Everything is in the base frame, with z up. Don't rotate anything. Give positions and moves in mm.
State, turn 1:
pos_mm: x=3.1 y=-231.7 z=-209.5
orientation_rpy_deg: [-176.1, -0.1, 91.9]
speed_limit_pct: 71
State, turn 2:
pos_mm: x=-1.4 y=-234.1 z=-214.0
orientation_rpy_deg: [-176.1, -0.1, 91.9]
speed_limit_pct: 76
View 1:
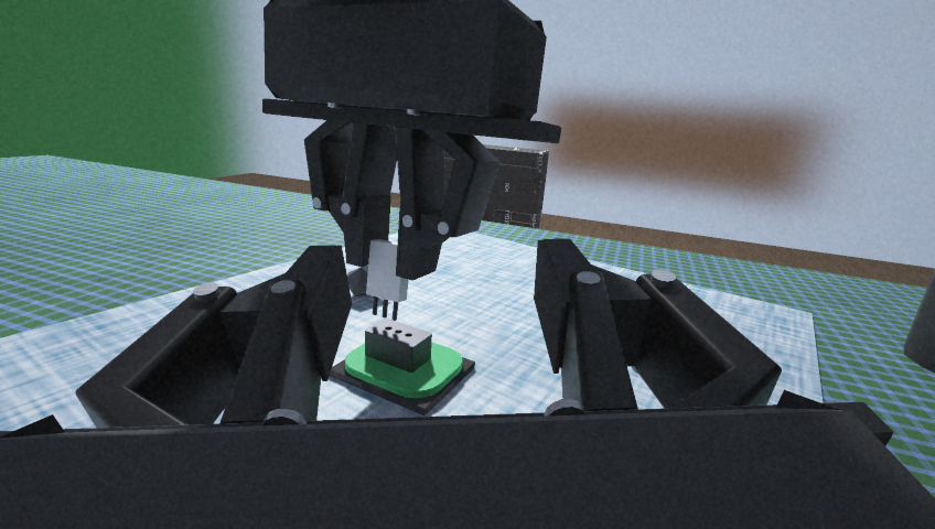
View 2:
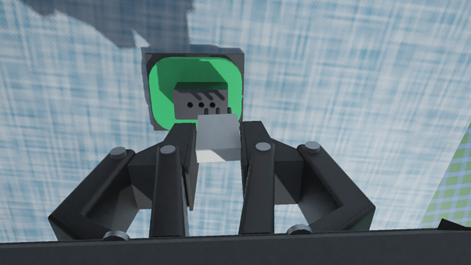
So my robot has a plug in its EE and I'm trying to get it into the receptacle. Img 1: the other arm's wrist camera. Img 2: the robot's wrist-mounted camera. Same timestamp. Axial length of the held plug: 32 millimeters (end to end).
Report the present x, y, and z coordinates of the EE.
x=-1.4 y=-234.1 z=-214.0

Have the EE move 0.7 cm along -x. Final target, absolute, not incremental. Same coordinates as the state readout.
x=-8.4 y=-234.1 z=-214.0

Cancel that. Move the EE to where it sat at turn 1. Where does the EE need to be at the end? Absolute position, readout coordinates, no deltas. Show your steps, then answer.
Now at x=-1.4 y=-234.1 z=-214.0
Move by x=4.5 y=2.4 z=4.5
x: -1.4 + 4.5 = 3.1
y: -234.1 + 2.4 = -231.7
z: -214.0 + 4.5 = -209.5
Answer: x=3.1 y=-231.7 z=-209.5
